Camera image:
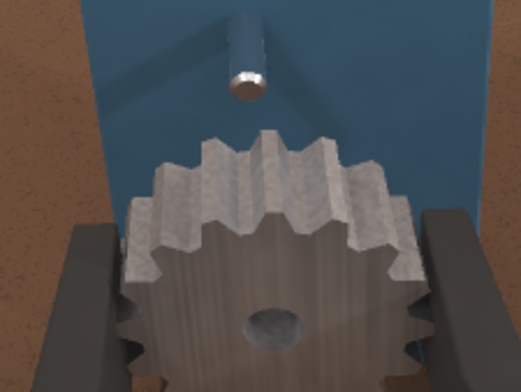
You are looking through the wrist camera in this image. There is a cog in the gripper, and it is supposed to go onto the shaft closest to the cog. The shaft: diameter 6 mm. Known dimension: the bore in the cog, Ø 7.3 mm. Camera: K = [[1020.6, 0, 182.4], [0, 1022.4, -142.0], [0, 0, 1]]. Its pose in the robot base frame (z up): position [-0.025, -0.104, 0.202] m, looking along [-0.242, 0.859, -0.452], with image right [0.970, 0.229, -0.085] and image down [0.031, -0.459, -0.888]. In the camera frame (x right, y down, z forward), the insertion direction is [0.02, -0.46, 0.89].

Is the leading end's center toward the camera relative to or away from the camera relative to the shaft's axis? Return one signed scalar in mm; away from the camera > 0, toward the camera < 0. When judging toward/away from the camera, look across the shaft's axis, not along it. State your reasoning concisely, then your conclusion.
Leading end at (268, 243), shaft at (248, 90)
Gap along the axis ≈ 33.4 mm
Pushed straight on, it lands at (257, 77)
Its miss has a component of 13.4 px toward the camera
Scale that way ≈ 4.95 px/mm
Offset = 13.4 / 4.95 = 2.7 mm
Answer: -2.7
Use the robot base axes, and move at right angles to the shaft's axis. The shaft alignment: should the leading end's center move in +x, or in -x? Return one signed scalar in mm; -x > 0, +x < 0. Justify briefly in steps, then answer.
Move right ≈ -1.6 mm, along [0.98, 0.21, -0.01]
Move away from the camera ≈ 2.7 mm, along [-0.01, 0.00, -1.00]
x: -1.6 × 0.98 + 2.7 × -0.01 = -1.6 mm
Answer: 1.6
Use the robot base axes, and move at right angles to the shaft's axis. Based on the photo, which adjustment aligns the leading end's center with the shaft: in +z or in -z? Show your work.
Move right ≈ -1.6 mm, along [0.98, 0.21, -0.01]
Move away from the camera ≈ 2.7 mm, along [-0.01, 0.00, -1.00]
z: -1.6 × -0.01 + 2.7 × -1.0 = -2.7 mm
Answer: -z
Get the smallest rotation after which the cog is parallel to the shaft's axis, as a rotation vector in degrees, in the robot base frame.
[0, 0, 0]
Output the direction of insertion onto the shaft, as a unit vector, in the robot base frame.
[-0.21, 0.98, 0.00]
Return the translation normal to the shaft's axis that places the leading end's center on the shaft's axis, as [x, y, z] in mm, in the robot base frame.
[-1.6, -0.3, -2.7]
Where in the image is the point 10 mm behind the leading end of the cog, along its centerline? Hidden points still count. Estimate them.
(272, 308)
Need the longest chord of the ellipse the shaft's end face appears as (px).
27 px
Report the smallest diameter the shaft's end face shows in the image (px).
21 px
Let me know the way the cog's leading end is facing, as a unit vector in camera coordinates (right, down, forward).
[0.02, -0.46, 0.89]
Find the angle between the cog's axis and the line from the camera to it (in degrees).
48 degrees
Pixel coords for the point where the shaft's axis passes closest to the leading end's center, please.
(256, 258)
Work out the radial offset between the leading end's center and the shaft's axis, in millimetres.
3.2 mm
